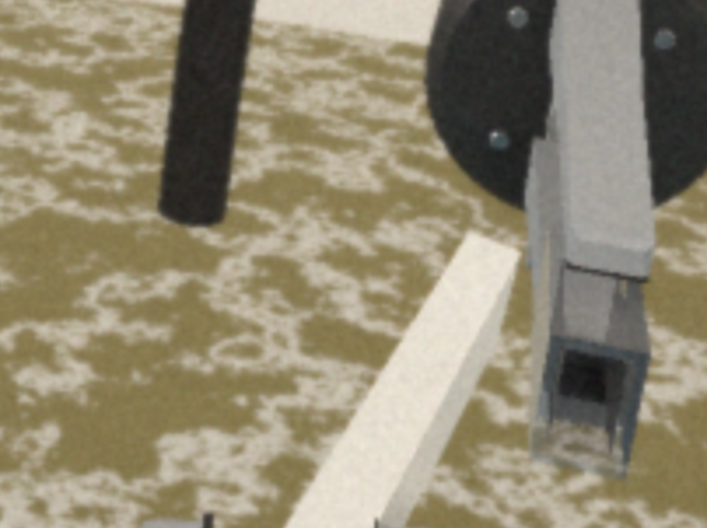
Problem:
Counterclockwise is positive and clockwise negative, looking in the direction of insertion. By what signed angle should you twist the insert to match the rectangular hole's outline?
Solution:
+5°

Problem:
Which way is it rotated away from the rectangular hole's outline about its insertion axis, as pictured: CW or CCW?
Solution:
CW

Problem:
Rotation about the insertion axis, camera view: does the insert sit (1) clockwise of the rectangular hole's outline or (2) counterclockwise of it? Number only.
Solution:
1

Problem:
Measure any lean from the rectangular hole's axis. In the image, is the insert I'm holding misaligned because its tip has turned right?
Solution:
Yes

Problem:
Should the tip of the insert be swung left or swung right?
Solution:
It should be swung left.

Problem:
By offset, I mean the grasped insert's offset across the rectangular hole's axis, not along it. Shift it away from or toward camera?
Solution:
Away

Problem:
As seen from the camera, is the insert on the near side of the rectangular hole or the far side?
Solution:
near

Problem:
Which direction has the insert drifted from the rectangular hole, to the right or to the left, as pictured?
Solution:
It has drifted to the left.

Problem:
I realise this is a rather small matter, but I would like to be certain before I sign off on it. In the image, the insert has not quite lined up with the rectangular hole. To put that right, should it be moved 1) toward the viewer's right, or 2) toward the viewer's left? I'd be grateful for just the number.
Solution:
1

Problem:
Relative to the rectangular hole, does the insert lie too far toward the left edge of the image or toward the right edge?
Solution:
It lies too far toward the left edge.
